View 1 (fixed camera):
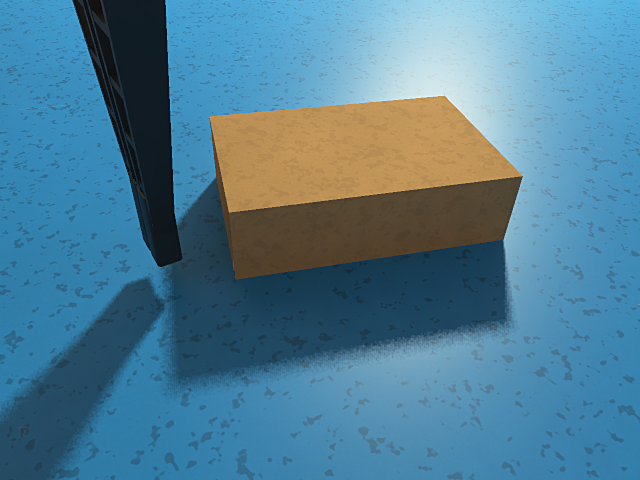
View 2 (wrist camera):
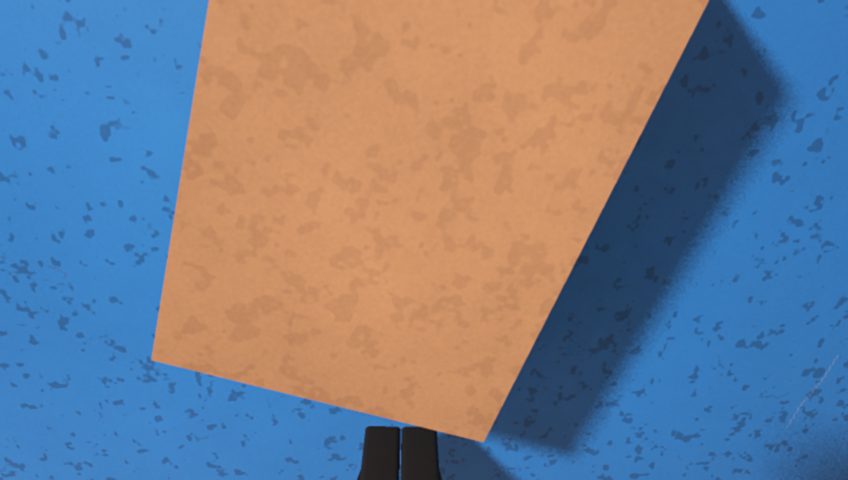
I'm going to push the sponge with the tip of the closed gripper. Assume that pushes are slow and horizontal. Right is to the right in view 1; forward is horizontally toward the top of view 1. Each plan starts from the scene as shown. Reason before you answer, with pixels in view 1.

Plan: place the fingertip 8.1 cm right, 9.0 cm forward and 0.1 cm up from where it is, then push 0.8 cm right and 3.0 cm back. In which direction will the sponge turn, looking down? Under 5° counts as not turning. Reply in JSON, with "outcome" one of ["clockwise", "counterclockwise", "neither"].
Center of mass: (352, 176)
Path: (389, 120) to (415, 155)
Looking along the push, its line passes 3.1 cm left of the center of mass.
Pushing on the left turns it clockwise.
Answer: {"outcome": "clockwise"}

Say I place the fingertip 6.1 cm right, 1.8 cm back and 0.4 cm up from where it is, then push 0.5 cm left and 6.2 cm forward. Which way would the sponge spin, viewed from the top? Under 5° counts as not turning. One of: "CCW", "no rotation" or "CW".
Center of mass: (352, 176)
Path: (357, 281) to (334, 167)
Looking along the push, its line passes 0.6 cm left of the center of mass.
Pushing on the left turns it clockwise.
Answer: CW

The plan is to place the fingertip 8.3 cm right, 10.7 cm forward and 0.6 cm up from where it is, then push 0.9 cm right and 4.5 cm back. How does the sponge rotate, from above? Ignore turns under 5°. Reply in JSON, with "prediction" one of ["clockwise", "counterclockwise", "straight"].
Center of mass: (352, 176)
Path: (391, 93) to (424, 141)
Looking along the push, its line passes 3.4 cm left of the center of mass.
Pushing on the left turns it clockwise.
Answer: {"prediction": "clockwise"}

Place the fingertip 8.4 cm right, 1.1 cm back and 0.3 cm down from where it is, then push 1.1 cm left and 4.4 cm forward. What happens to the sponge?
Center of mass: (352, 176)
Path: (429, 284) to (381, 200)
Looking along the push, its line passes 1.0 cm right of the center of mass.
Pushing on the right turns it counterclockwise.
Answer: It slides, and turns counterclockwise by about 20° (seen from above).

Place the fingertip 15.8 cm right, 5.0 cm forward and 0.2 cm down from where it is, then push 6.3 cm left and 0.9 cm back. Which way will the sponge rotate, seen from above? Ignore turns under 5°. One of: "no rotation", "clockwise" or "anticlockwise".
Center of mass: (352, 176)
Path: (594, 178) to (437, 188)
Looking along the push, its line passes 0.1 cm left of the center of mass.
That leaves almost no lever to turn it.
Answer: no rotation

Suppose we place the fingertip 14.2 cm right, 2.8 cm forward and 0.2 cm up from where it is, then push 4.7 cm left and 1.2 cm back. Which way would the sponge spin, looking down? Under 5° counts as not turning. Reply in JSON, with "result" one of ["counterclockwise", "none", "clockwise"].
Center of mass: (352, 176)
Path: (577, 201) to (452, 218)
Looking along the push, its line passes 2.8 cm left of the center of mass.
Pushing on the left turns it clockwise.
Answer: {"result": "clockwise"}

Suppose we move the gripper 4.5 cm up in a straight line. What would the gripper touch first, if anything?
Path of the gripper's tip: (162, 249) to (136, 121)
Height above the table: 0.8 cm to 5.3 cm
Nothing is in the way.
Answer: Nothing

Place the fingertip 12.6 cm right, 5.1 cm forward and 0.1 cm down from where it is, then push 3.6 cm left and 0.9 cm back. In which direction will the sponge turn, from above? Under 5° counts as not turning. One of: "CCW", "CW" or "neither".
Center of mass: (352, 176)
Path: (512, 172) to (425, 183)
Looking along the push, its line passes 0.2 cm left of the center of mass.
That leaves almost no lever to turn it.
Answer: neither
